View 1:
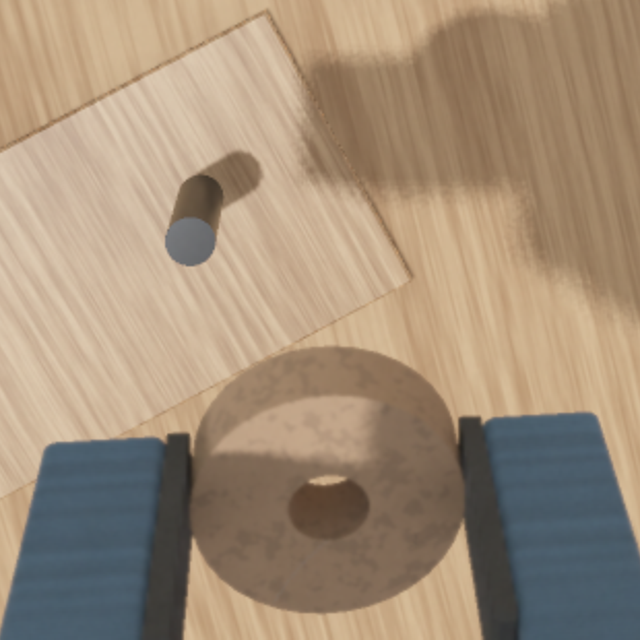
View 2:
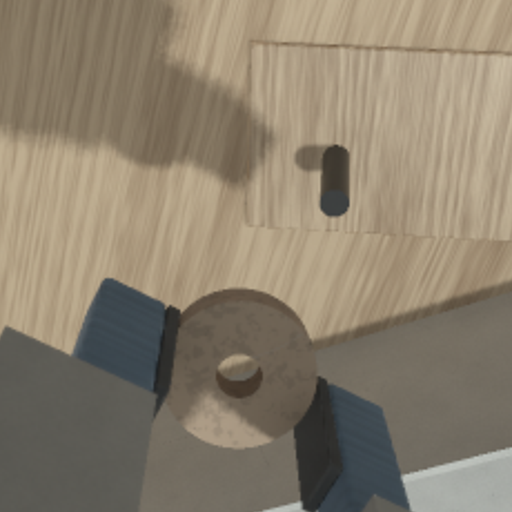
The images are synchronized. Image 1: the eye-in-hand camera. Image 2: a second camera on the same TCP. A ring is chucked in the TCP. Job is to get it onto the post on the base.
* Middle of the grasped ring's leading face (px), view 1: (325, 453)
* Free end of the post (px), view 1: (190, 241)
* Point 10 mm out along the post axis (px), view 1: (186, 259)
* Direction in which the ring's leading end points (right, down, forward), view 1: [-0.13, -0.43, 0.90]
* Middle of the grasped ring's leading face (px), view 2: (237, 360)
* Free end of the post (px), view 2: (334, 203)
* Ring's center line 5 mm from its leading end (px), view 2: (238, 369)
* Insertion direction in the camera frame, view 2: [0.10, -0.57, 0.81]
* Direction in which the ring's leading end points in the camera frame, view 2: [-0.03, -0.35, 0.94]
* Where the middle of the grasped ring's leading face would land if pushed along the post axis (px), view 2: (269, 167)
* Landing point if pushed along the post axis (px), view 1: (315, 238)

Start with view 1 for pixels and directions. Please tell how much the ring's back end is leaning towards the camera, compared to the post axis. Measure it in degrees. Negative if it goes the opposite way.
-16

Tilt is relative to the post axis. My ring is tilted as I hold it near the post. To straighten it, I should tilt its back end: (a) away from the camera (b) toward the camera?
b

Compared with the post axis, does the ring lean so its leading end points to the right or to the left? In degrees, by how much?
3 degrees left

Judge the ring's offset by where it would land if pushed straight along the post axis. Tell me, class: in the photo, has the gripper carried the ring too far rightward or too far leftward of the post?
It has carried it too far rightward.
